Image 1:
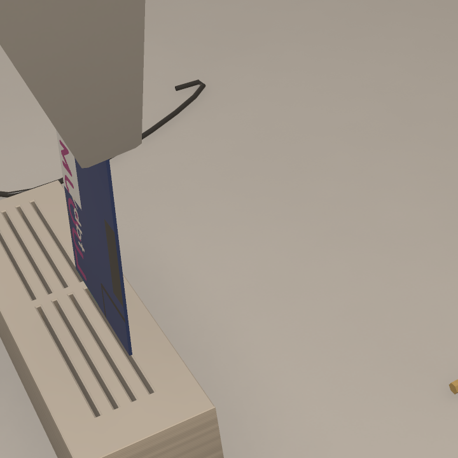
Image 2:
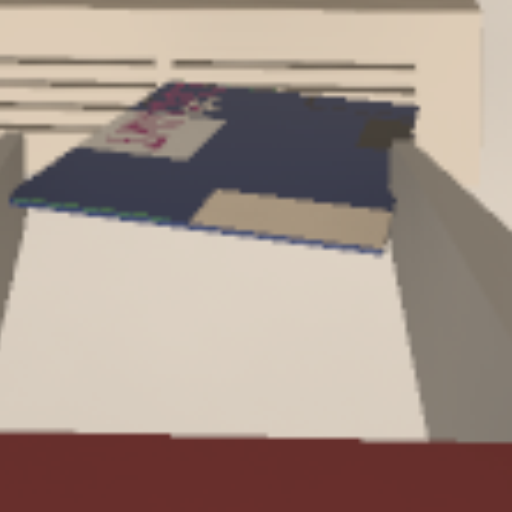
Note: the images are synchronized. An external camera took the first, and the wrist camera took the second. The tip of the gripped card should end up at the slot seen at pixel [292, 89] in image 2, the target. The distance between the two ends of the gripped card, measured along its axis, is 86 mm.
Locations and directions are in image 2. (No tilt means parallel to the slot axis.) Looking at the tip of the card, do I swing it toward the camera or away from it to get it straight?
Toward
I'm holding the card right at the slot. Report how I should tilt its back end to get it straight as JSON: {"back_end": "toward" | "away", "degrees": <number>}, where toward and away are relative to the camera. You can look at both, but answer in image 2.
{"back_end": "away", "degrees": 6}
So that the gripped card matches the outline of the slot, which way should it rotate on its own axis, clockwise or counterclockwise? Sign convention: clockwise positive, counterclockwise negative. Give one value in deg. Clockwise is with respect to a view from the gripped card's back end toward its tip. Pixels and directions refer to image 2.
-3
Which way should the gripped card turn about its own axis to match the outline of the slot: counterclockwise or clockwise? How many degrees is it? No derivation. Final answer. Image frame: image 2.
counterclockwise, 3°
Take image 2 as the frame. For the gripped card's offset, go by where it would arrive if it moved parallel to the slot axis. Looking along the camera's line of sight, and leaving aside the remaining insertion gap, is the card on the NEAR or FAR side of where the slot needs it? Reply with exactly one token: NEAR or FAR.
NEAR
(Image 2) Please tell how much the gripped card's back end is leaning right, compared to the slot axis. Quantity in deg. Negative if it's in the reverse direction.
-8
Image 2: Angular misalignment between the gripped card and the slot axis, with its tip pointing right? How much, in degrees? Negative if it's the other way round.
+8
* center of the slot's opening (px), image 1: x=100, y=343
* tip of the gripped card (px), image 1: x=102, y=309
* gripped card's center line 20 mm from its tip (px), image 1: x=94, y=249
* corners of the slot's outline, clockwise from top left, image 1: x=69, y=296, x=73, y=294, x=135, y=396, x=130, y=398
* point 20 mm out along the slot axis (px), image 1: x=87, y=292
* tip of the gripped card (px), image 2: x=290, y=94
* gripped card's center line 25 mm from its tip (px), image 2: x=268, y=121
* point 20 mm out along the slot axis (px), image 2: x=288, y=120
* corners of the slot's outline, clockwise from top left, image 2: x=177, y=84, x=410, y=88, x=410, y=94, x=177, y=89
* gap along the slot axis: 12 mm
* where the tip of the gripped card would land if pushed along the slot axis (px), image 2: x=292, y=76
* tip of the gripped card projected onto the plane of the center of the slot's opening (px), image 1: x=109, y=339
